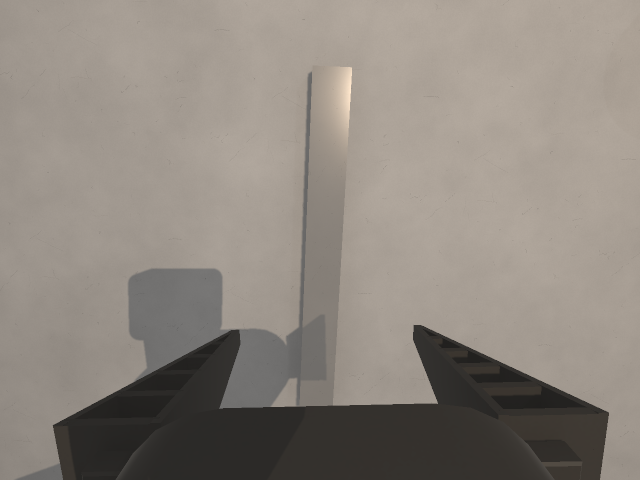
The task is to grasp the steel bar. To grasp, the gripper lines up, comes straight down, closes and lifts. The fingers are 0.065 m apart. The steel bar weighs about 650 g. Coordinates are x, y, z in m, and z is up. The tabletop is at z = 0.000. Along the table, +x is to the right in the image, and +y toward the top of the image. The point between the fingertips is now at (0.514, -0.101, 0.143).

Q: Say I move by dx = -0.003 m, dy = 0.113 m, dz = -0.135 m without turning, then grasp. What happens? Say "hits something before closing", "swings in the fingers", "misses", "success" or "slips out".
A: swings in the fingers

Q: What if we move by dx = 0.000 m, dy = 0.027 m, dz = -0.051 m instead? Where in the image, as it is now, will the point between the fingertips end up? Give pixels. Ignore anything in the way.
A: (325, 238)

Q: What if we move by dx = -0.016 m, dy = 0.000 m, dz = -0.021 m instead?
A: (288, 313)

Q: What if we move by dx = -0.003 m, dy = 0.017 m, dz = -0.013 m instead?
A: (318, 282)
